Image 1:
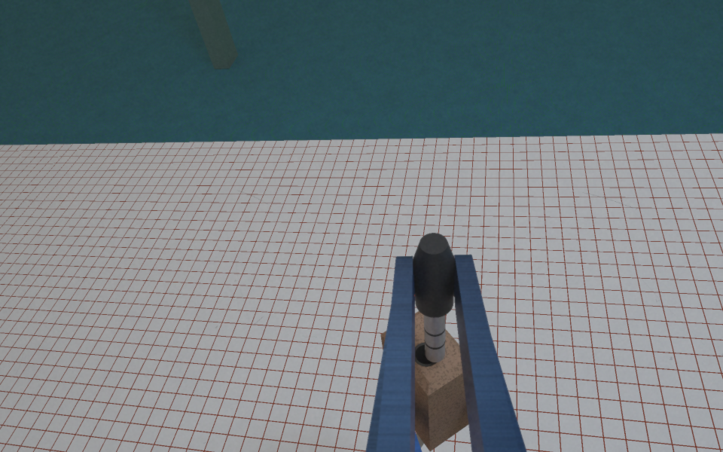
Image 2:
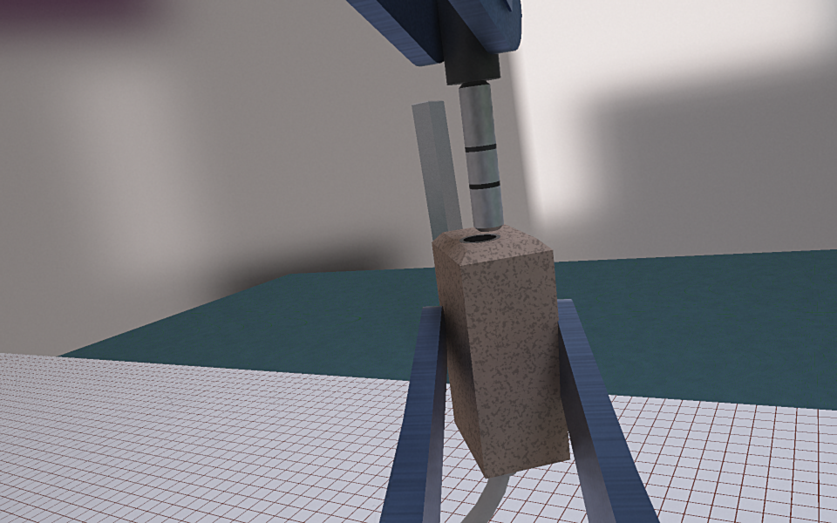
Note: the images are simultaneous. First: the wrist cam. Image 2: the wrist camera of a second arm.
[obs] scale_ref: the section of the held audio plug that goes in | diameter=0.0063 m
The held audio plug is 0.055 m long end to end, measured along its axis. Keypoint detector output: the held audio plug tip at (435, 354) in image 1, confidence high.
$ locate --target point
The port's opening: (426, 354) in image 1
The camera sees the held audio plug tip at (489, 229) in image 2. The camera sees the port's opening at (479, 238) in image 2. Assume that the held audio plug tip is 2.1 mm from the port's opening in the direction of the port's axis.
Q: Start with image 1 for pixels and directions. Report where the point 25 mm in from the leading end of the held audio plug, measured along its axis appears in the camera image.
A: (434, 311)
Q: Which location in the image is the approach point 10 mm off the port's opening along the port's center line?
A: (425, 338)
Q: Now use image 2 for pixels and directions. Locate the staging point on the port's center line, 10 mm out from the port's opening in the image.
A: (474, 192)
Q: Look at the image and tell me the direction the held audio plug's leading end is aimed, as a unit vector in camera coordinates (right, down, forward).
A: [0.13, 0.97, 0.22]
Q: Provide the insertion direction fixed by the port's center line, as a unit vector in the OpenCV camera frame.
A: [0.13, 0.97, 0.22]
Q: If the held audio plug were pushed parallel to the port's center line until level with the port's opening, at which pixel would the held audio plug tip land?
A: (490, 239)
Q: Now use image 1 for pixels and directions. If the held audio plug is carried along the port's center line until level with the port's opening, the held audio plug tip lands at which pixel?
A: (435, 358)
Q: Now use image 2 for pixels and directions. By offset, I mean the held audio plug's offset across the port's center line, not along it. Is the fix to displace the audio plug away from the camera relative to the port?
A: Yes
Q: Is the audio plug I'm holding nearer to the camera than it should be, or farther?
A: It's nearer than it should be.
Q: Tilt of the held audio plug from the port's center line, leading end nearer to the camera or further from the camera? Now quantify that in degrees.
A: 0 degrees
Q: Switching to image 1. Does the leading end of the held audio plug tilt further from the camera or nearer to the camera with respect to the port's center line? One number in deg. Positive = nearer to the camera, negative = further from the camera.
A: 0
